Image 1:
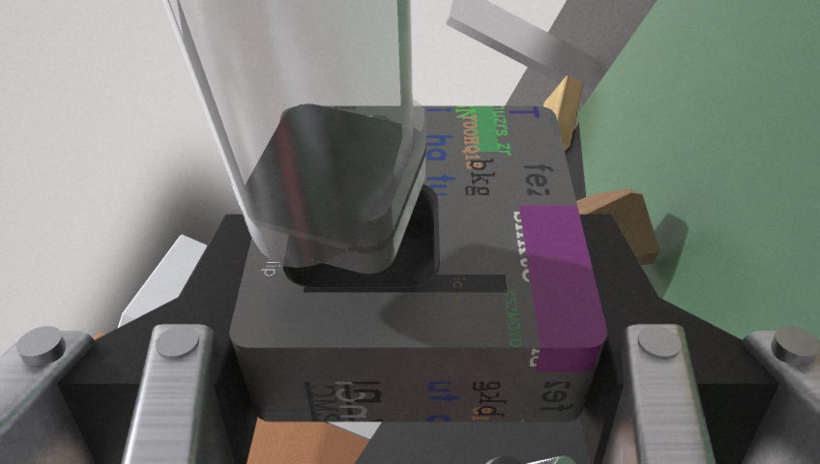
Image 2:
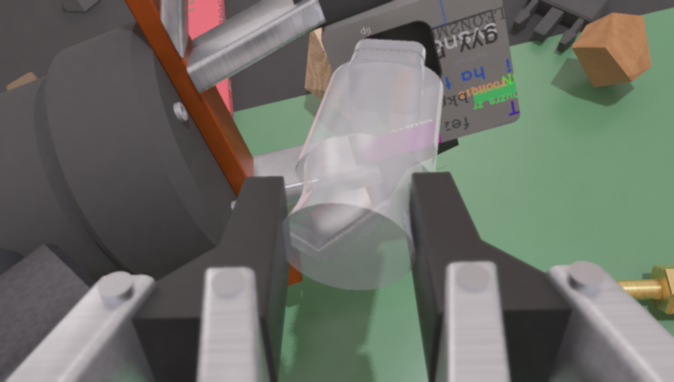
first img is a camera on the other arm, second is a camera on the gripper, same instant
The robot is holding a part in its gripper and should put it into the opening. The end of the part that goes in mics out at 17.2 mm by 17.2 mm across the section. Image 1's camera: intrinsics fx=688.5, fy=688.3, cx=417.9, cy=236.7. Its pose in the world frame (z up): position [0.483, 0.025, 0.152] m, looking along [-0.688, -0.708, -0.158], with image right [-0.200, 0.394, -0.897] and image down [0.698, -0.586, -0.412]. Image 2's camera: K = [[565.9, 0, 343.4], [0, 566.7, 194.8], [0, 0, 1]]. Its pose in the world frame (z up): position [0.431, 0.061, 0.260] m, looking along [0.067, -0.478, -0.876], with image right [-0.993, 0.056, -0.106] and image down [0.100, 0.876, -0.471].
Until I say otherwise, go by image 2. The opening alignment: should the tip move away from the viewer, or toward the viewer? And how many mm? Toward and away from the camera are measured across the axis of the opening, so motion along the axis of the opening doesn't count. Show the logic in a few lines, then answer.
Image 2: tip at (390,70), opening at (401,61)
Image 1: tip at (340,203), opening at (364,230)
Let g be the gap along the axis, d the offset away from image 2's camera, and s the offset to the right in image 2
s ≈ -3.4 mm
In image 2 it looks 1.5 mm out along the axis: 0.43 g + 0.9 d + 0.02 s = 1.5
In image 1 it looks 3.3 mm out along the axis: 0.71 g - 0.14 d + 0.69 s = 3.3
Solving: g = 7.6 mm, d = -1.9 mm
Answer: Away, 1.9 mm
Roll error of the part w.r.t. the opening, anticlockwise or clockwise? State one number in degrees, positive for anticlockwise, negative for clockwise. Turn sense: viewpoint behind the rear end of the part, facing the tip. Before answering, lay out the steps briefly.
Across its tip, its midline runs from (358,68) to (422,72)
Matched to the opening, that would run from (359,77) to (421,63)
So it's rolled about 17° clockwise
Answer: -17
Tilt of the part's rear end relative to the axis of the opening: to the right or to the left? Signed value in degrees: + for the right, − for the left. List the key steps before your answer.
Tip at (390,70)
50 mm back along its center line: (357,200)
If it were straight, that would be at (410,190)
The difference has a component of 53.6 px to the left
At about 5.4 px/mm, that's 53.6 / 5.4 = 9.9 mm
Its rear end leans asin(9.9 / 50) = 11° that way, so its tip points to the right
Answer: -11
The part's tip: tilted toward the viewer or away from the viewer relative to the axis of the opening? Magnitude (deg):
Toward, 1°
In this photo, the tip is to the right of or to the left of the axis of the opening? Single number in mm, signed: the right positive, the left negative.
-3.4
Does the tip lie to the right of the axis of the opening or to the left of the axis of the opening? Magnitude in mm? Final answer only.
Left, 3.4 mm
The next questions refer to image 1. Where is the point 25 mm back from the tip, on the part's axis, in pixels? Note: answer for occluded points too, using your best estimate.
(312,35)
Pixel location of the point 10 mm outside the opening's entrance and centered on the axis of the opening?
(359,170)
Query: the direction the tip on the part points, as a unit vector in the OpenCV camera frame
[0.00, 0.55, 0.84]
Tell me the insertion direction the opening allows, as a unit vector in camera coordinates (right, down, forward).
[0.00, 0.70, 0.71]
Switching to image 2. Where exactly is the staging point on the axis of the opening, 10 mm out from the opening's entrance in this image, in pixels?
(405,78)
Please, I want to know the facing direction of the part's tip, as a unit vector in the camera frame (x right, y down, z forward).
[0.18, -0.65, 0.74]
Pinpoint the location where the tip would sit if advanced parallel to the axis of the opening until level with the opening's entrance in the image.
(387,57)
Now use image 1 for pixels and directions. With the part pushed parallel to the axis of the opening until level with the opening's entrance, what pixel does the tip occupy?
(345,248)
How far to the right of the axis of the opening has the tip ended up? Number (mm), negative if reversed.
-2.6
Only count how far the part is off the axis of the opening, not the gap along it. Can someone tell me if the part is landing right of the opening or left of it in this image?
It's landing left of it.
